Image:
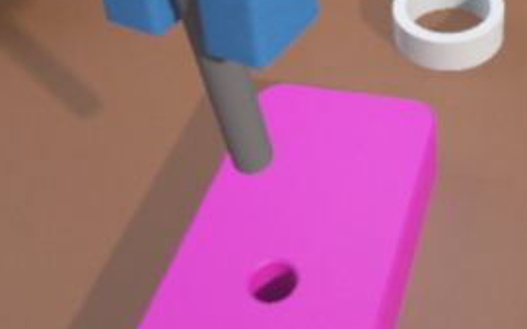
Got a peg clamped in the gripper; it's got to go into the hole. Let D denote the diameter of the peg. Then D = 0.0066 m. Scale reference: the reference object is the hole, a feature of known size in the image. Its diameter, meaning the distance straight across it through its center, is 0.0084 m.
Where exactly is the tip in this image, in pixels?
x=253, y=156
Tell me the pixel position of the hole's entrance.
x=273, y=280
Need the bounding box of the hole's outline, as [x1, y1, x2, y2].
[249, 260, 296, 301]
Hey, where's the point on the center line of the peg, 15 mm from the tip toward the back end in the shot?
x=234, y=99
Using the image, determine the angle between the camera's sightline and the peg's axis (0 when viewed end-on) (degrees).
36
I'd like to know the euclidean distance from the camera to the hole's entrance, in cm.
18.0 cm
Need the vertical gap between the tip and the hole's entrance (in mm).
32
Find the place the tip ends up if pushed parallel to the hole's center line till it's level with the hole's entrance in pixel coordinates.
x=276, y=279
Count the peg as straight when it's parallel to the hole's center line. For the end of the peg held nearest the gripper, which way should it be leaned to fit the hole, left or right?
right
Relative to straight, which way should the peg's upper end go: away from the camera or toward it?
Its upper end should go away from the camera.
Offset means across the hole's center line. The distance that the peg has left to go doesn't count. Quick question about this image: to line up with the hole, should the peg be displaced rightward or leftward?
It should be displaced leftward.
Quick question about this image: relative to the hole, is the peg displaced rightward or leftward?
It's displaced rightward.
